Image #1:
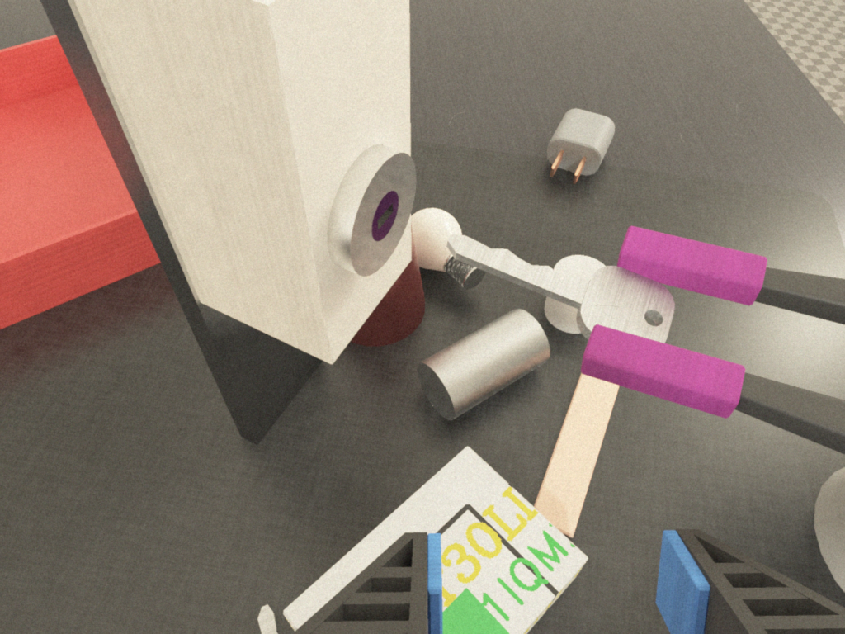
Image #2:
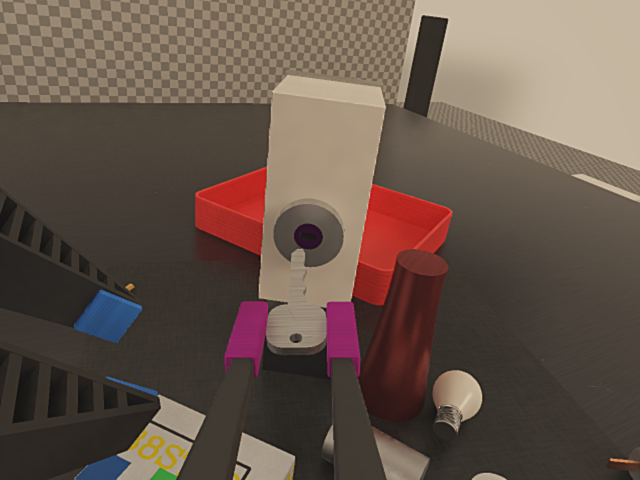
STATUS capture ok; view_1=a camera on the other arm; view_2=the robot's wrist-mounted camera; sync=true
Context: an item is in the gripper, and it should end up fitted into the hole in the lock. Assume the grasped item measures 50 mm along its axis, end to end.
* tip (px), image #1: x=448, y=240
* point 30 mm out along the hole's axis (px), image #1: x=503, y=262
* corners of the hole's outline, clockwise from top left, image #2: x=300, y=232, x=316, y=234, x=316, y=240, x=299, y=238
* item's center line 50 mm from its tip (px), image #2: x=295, y=350
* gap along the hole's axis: 17.3 mm
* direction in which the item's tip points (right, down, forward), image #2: [-0.01, -0.57, 0.82]
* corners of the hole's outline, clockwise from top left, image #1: x=392, y=202, x=393, y=212, x=378, y=229, x=377, y=220
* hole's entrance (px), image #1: x=385, y=216
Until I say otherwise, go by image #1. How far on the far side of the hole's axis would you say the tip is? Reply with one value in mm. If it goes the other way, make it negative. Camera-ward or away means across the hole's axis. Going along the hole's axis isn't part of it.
-2.8
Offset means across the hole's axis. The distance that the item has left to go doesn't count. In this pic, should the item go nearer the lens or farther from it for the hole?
Farther
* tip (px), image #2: x=300, y=251
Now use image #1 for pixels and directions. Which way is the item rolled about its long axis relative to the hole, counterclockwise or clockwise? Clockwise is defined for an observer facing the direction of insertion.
counterclockwise
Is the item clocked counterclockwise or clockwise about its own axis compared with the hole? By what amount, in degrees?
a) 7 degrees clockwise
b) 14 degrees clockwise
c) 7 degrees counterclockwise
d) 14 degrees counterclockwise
c
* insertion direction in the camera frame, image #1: [-0.89, -0.38, 0.27]
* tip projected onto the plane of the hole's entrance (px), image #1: x=381, y=213
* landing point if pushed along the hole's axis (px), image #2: x=304, y=231
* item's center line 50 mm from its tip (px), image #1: x=665, y=327
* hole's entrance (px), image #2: x=308, y=236
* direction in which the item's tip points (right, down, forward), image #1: [-0.92, -0.38, 0.11]
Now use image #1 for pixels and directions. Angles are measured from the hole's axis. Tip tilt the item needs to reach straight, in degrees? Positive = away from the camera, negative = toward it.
+9°
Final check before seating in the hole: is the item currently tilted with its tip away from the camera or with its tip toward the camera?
It is tilted with its tip 9° toward the camera.
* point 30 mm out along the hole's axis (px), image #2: x=300, y=273
